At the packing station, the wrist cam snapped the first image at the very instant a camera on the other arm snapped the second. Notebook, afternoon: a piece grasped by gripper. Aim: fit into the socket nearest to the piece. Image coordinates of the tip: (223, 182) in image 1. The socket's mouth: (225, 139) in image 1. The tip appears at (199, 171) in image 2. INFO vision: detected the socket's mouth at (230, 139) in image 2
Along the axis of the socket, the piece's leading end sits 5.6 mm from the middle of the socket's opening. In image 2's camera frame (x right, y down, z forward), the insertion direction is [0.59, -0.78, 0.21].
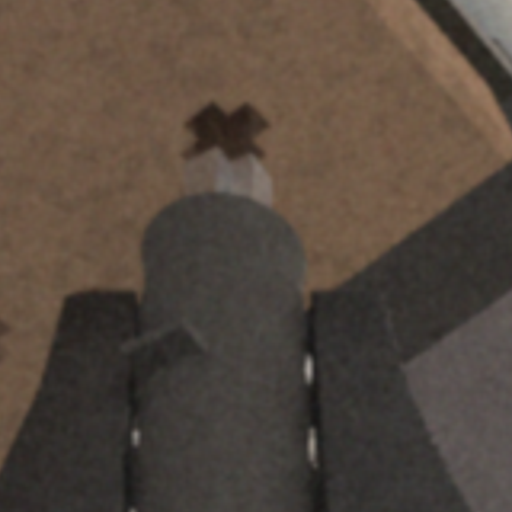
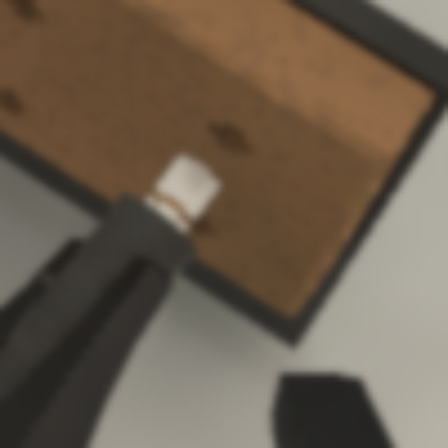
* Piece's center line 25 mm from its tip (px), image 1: (224, 442)
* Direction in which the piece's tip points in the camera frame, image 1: [0.00, -0.71, 0.70]
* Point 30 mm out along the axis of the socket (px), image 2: (94, 321)
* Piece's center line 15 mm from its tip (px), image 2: (126, 265)
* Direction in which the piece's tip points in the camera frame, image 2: [0.62, -0.78, 0.04]
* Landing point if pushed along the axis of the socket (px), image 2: (224, 138)
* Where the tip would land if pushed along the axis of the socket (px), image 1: (211, 139)

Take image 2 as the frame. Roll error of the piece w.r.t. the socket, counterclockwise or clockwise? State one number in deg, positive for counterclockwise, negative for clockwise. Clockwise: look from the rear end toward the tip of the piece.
-7.0

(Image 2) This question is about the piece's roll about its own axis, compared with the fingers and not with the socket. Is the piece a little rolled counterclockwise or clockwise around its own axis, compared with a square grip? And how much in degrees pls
Counterclockwise, 31.8°

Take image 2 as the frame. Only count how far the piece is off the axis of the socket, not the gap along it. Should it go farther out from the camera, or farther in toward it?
Farther in toward the camera, 0.7 mm.

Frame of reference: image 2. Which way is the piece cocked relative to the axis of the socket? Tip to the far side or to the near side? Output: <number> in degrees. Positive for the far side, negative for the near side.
-9.8

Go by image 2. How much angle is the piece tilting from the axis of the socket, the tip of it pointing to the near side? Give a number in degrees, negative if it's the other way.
9.8

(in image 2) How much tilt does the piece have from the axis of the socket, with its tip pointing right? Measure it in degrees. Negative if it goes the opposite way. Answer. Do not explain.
1.5

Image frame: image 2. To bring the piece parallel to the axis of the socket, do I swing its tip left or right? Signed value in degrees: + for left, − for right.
1.5
